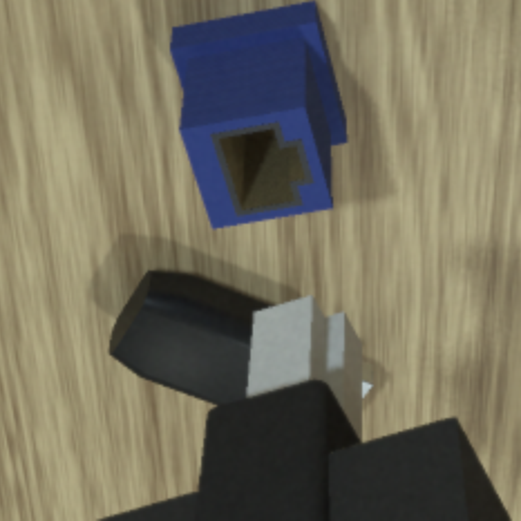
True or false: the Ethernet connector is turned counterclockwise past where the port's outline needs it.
True
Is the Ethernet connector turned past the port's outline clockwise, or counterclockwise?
counterclockwise
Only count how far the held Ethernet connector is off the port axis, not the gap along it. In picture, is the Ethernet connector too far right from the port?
Yes
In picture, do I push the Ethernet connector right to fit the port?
No
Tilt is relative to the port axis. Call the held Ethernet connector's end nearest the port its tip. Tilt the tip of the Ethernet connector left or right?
Left
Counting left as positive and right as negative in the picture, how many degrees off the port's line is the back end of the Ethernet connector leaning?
2°
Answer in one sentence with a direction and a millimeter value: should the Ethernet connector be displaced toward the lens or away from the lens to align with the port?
It should be displaced 7.1 mm away from the lens.
